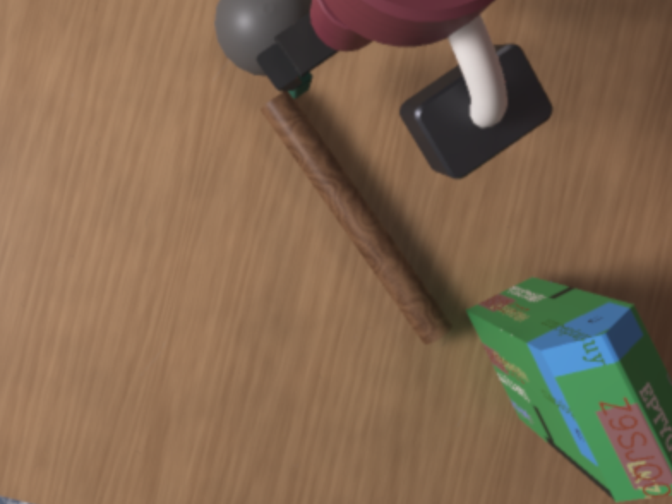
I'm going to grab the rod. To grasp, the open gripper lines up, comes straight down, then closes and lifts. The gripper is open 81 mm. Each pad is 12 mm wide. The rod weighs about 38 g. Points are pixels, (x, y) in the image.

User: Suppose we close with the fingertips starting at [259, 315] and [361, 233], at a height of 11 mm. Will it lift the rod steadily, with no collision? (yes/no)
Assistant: no
